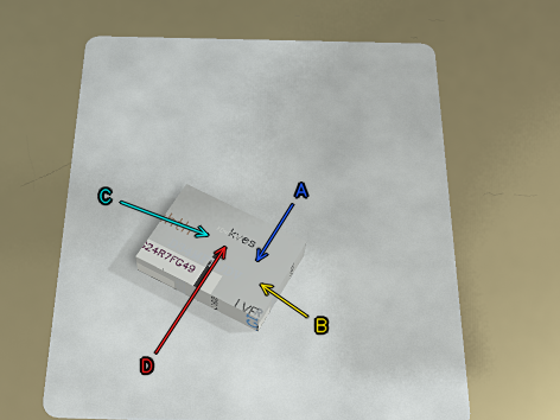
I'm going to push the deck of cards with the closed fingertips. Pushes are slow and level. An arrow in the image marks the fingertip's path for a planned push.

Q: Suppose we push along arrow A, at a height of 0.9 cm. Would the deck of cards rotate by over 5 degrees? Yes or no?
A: Yes
